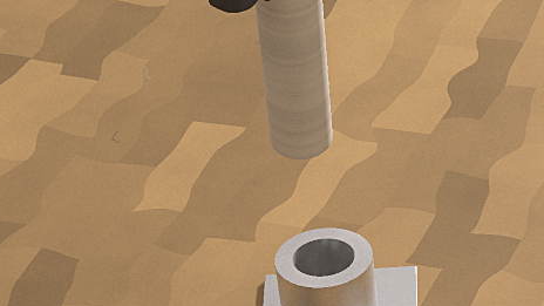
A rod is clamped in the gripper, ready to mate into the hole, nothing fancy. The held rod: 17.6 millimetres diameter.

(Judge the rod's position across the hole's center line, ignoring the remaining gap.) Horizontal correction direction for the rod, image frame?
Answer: right
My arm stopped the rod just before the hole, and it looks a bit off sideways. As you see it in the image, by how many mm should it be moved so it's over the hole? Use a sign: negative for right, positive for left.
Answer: -2.1 mm
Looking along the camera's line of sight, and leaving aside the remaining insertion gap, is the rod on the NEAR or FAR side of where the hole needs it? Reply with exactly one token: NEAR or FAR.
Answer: NEAR
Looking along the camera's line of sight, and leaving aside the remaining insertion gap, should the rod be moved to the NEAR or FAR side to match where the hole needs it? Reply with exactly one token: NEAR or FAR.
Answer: FAR
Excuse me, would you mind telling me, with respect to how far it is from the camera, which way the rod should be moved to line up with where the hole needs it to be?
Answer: Farther from the camera
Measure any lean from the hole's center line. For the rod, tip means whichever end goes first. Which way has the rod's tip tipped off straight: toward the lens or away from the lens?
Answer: Away from the lens, by 13.2°.
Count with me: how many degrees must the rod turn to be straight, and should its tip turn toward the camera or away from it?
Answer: 13.2 degrees, toward the camera.
